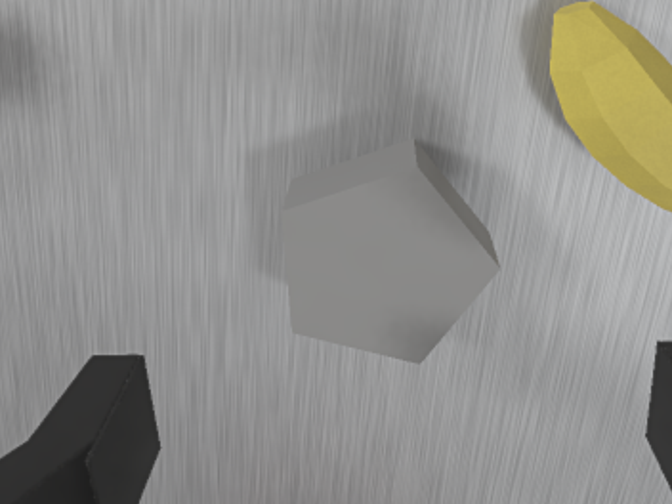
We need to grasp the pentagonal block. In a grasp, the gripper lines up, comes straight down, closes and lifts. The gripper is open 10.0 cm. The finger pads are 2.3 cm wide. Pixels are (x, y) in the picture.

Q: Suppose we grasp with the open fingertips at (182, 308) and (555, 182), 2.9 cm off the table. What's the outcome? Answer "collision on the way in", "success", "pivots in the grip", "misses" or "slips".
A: misses
